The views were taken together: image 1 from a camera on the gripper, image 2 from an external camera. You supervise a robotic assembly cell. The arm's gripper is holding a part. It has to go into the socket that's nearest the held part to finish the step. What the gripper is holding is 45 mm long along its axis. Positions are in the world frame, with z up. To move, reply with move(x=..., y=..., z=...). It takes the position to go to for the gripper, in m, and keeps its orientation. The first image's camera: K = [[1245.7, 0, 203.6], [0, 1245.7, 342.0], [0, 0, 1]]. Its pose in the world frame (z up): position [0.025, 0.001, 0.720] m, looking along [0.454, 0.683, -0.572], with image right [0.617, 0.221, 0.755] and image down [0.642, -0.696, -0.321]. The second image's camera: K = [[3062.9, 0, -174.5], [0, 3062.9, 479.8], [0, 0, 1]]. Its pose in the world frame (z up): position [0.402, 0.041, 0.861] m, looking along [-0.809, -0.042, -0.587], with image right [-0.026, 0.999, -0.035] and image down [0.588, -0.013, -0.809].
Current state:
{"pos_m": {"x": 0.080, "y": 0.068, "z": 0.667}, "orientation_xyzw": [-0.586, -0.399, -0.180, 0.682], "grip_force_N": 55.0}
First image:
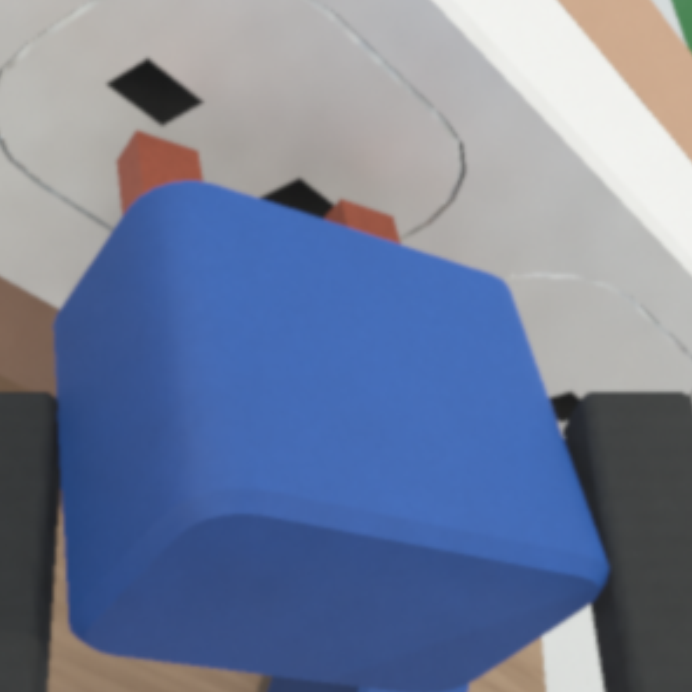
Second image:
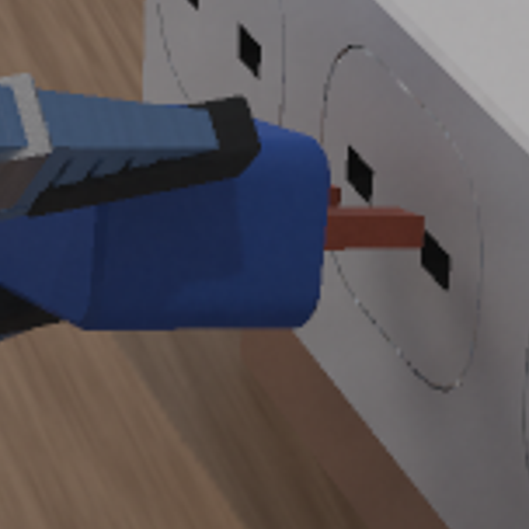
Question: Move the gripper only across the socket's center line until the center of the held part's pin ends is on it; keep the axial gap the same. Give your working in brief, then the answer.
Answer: Now at {"x": 0.080, "y": 0.068, "z": 0.667}
Move by {"x": -0.001, "y": 0.000, "z": -0.002}
x: 0.080 - 0.001 = 0.079
y: 0.068 + 0.000 = 0.068
z: 0.667 - 0.002 = 0.665
Answer: move(x=0.079, y=0.068, z=0.665)

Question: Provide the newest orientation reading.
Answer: [-0.586, -0.399, -0.180, 0.682]
